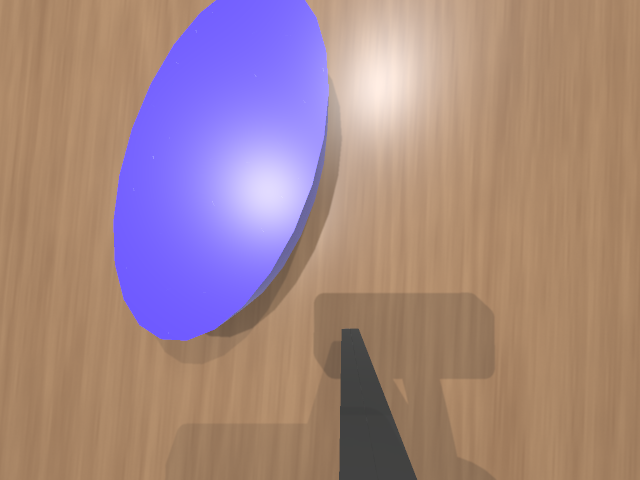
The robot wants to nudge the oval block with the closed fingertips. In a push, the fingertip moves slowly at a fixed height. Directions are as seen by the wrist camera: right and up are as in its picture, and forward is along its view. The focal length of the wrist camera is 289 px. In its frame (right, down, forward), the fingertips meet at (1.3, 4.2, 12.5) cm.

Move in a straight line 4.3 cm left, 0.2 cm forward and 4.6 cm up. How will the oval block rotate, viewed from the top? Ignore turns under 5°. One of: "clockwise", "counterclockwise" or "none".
clockwise
